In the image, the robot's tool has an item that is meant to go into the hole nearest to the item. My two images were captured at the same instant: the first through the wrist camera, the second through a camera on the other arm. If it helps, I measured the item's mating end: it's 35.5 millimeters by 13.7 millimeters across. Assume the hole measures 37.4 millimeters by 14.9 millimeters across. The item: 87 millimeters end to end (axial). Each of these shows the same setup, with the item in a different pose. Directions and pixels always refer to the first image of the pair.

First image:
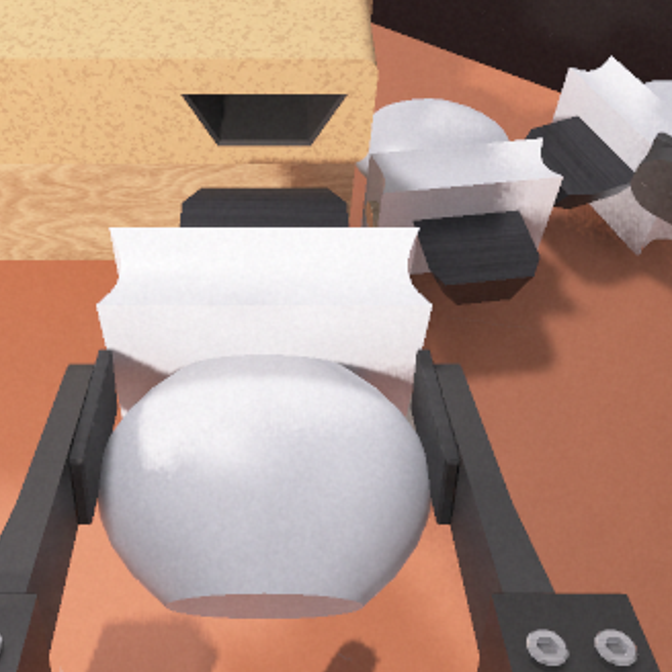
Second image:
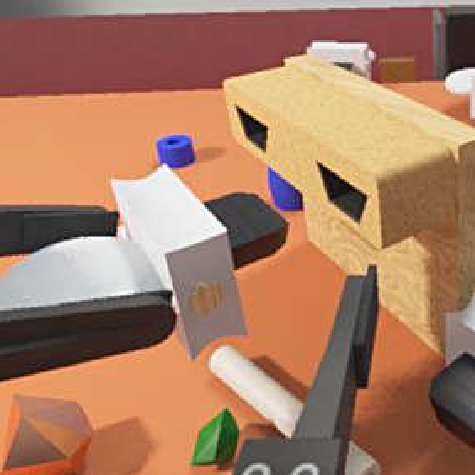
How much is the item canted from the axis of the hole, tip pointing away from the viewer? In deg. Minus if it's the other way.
0
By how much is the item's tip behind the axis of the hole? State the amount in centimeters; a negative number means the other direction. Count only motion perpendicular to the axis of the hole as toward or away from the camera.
0.0
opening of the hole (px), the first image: (264, 120)
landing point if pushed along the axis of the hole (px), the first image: (264, 120)

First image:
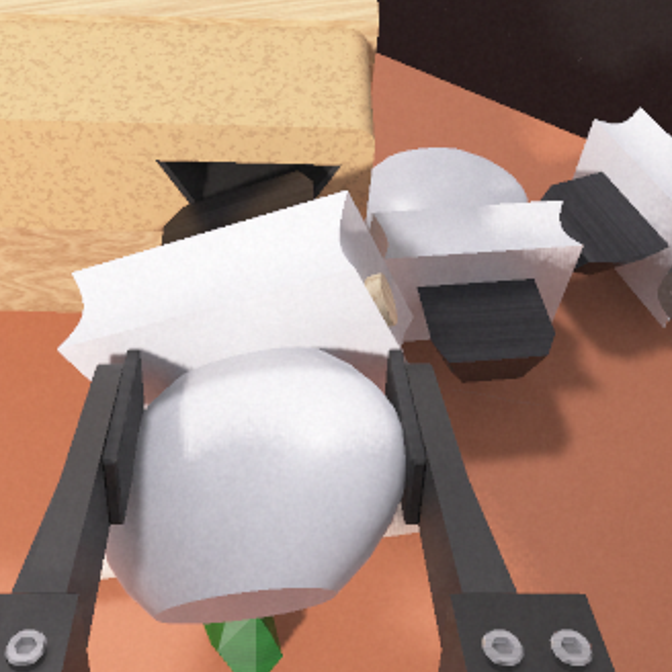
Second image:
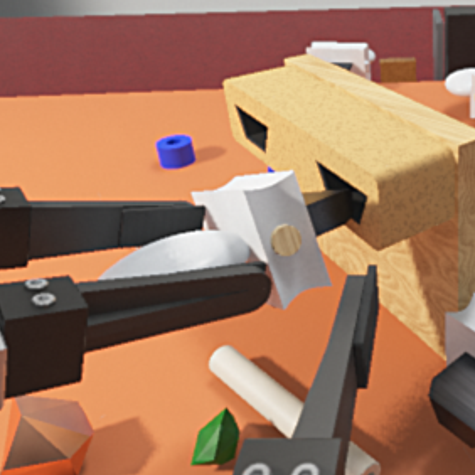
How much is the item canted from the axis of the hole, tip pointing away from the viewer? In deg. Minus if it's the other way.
0
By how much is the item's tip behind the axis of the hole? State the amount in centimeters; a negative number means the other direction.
0.3
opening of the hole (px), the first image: (248, 190)
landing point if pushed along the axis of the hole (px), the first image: (249, 199)

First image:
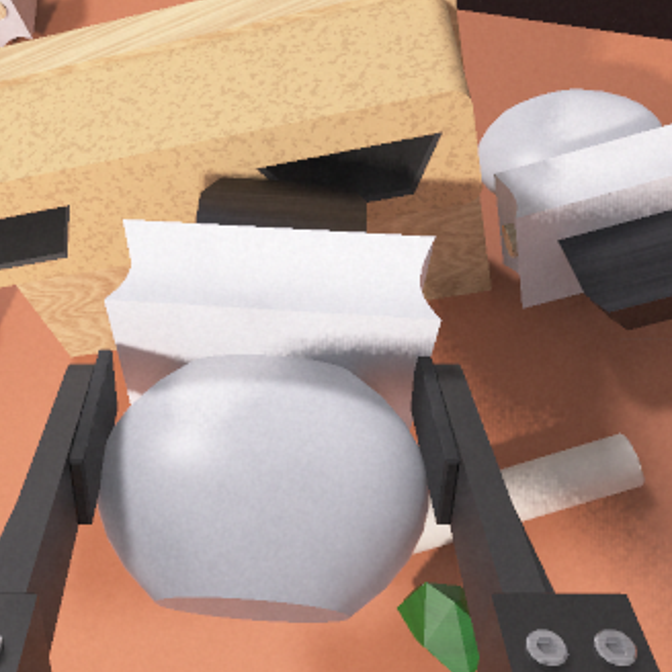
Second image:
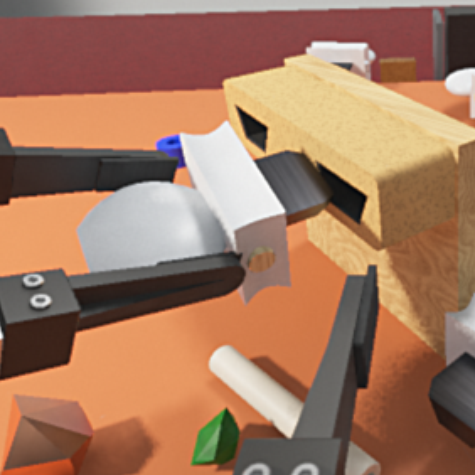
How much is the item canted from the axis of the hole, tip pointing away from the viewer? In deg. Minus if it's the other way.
-3
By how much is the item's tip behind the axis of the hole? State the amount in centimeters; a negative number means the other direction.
0.3
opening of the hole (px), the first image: (354, 178)
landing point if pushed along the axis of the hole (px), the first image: (284, 193)

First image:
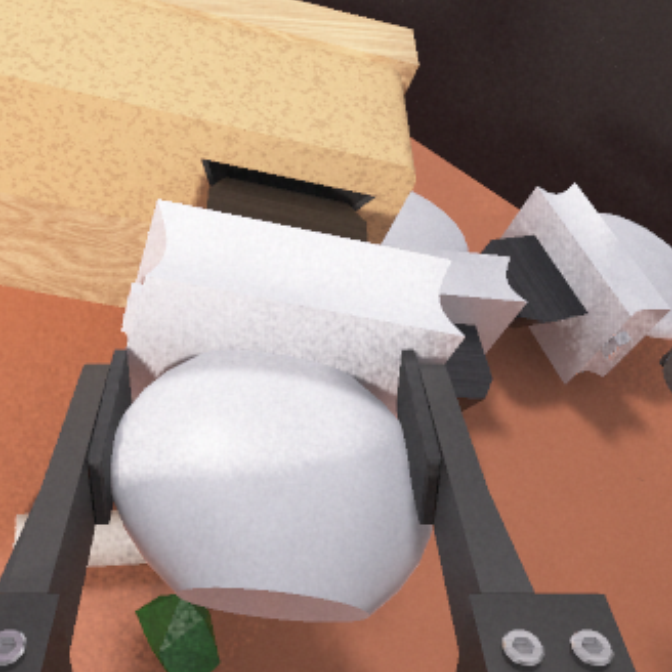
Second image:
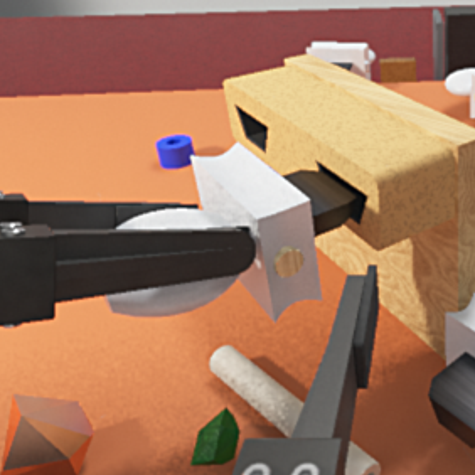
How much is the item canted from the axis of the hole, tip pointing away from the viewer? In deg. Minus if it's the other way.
0
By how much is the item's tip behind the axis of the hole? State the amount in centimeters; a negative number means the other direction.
0.0
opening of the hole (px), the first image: (279, 203)
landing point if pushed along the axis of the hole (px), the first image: (280, 202)

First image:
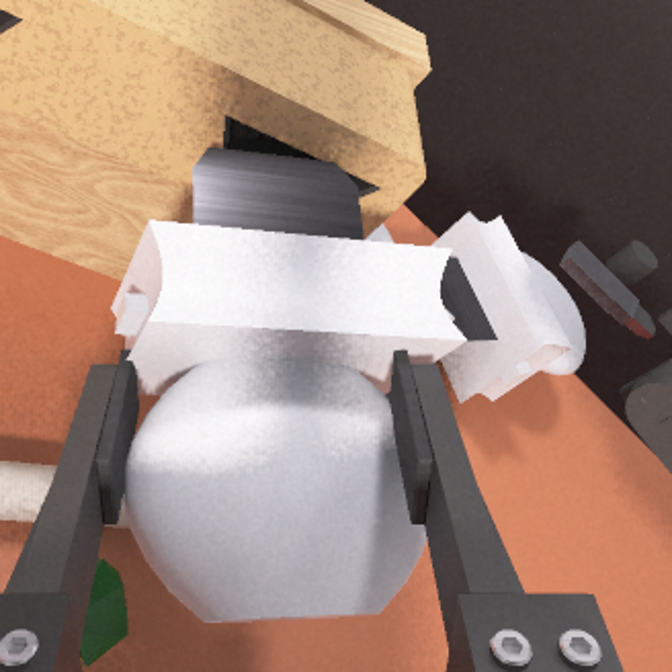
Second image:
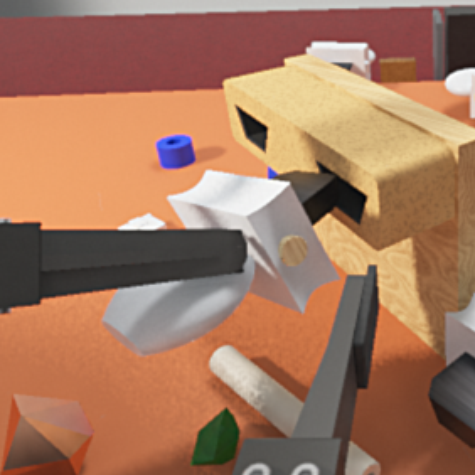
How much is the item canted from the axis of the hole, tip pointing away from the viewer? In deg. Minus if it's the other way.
-17
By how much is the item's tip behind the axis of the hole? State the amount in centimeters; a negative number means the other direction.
-0.7
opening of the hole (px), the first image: (286, 177)
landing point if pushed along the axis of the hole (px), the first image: (266, 152)
